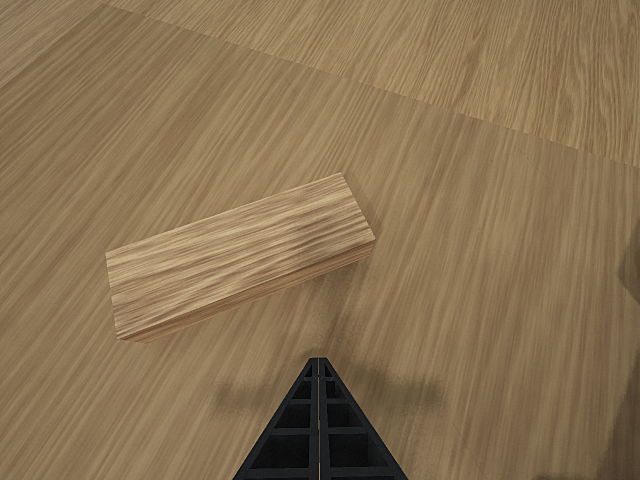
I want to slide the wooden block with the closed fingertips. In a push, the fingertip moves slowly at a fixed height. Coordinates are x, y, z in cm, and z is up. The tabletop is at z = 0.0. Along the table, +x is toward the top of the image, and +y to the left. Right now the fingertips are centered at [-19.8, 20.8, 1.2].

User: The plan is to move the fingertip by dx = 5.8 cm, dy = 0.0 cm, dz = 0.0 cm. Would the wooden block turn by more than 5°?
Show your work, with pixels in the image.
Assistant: The push goes from [318, 363] to [318, 238].
In the image, it goes mostly up.
The center of mass is at [247, 254].
The push's line passes right of the center of mass.
Pushing up, right of the center of mass, turns it counterclockwise.
Answer: Yes
